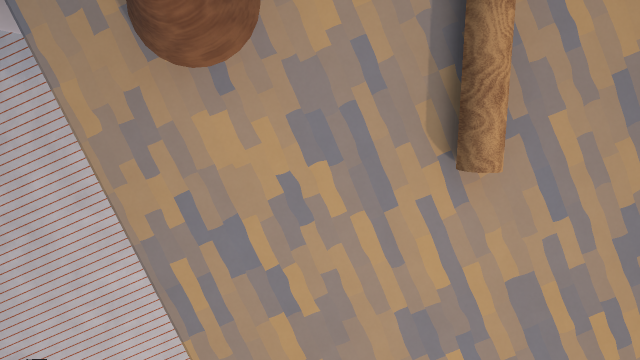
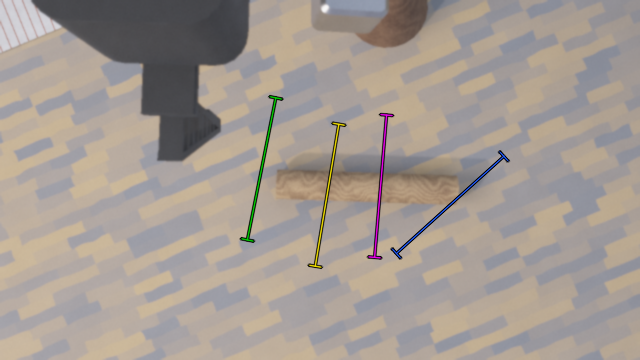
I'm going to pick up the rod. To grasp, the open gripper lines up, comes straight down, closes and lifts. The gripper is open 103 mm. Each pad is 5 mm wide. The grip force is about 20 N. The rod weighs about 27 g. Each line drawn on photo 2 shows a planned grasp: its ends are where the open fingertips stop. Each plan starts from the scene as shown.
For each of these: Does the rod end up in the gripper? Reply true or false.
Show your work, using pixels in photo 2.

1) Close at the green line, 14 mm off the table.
Open fingertips: (247, 239) and (275, 97)
Way in: clear.
Between the pads: nothing. They close 9 mm to the side of it.
Answer: false

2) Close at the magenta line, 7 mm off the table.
Open fingertips: (374, 257) and (386, 115)
Way in: clear.
The fingers overlap it by 15 mm from their tips.
Width at the pads: 20 mm
Once gripped, the pads press on it head-on.
Weight: about 27 g
Center of mass: (366, 187), 10 mm horizontally from the middle of where it's gripped
The pads can hold that.
Answer: true

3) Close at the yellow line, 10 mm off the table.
Open fingertips: (315, 266) and (338, 124)
Way in: clear.
The fingers overlap it by 11 mm from their tips.
Width at the pads: 21 mm
Once gripped, the pads press on it about 10° from head-on.
Weight: about 27 g
Center of mass: (366, 187), 27 mm horizontally from the middle of where it's gripped
The pads can hold that.
Answer: true
